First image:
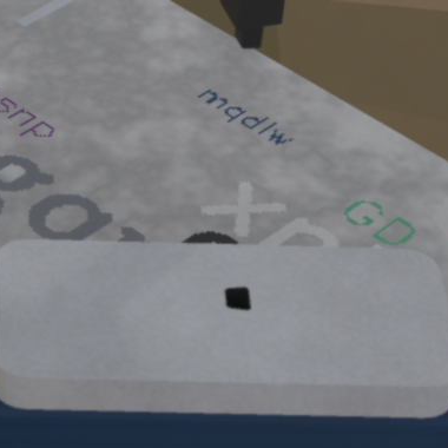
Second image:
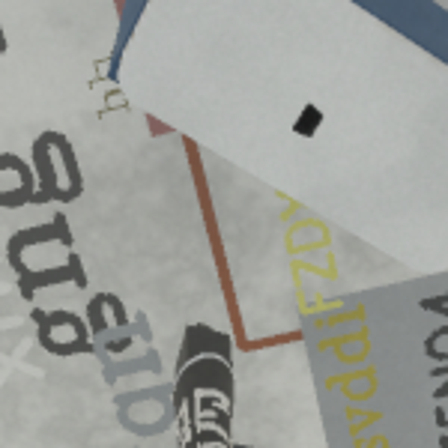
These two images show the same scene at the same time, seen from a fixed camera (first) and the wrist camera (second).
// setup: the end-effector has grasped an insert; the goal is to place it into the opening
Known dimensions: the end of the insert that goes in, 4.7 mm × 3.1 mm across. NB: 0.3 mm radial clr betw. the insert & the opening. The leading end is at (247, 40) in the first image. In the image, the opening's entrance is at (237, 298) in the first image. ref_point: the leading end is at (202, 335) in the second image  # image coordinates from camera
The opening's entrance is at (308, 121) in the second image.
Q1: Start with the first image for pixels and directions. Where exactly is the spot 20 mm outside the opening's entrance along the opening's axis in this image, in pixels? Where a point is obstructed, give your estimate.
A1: (251, 194)
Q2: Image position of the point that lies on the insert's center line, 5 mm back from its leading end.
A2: (250, 13)
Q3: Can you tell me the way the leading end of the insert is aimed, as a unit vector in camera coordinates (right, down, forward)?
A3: [-0.04, 0.73, 0.69]
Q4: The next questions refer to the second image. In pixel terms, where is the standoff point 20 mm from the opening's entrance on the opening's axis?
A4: (317, 163)
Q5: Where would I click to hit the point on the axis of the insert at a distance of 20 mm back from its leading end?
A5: (203, 395)
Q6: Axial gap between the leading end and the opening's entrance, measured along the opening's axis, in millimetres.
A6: 24 mm
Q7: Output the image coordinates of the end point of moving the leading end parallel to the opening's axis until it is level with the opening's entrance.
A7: (203, 275)
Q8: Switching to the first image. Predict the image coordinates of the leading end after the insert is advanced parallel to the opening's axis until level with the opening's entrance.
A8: (231, 161)
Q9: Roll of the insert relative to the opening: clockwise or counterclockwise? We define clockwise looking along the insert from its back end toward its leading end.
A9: counterclockwise
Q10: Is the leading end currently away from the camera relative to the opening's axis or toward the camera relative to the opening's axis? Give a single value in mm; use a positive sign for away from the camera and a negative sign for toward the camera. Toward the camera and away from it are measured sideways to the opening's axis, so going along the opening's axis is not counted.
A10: +32
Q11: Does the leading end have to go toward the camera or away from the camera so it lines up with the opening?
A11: toward
